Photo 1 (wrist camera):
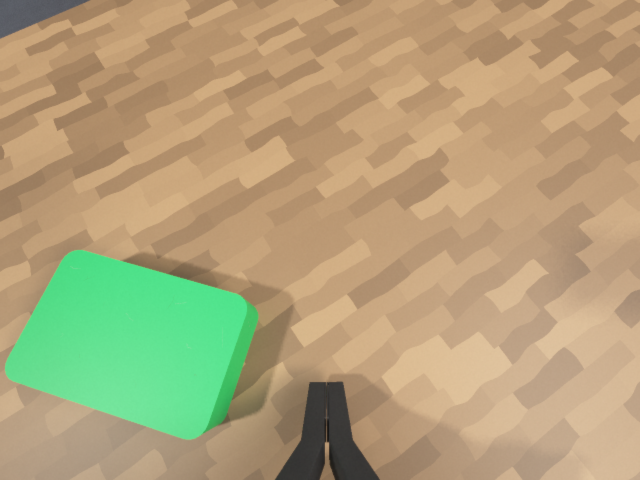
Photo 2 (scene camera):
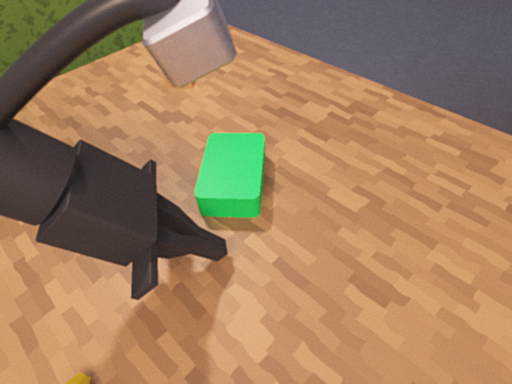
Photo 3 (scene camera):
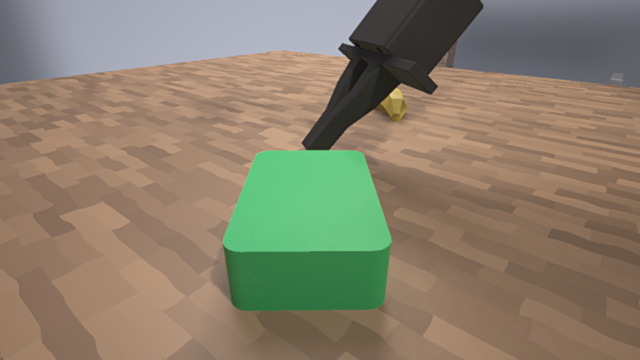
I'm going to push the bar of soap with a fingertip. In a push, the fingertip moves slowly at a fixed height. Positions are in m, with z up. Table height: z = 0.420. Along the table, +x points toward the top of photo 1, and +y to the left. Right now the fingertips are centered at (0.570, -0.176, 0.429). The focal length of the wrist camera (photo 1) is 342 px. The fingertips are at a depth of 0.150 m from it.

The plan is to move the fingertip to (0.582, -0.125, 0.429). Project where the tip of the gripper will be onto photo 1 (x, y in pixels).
(214, 363)

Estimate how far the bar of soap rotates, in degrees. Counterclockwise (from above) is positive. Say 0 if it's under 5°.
0

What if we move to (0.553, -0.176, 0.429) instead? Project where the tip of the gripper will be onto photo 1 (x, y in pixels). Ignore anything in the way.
(326, 437)

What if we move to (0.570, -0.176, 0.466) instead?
(326, 402)

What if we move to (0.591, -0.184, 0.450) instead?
(345, 341)

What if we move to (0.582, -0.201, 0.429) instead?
(381, 363)
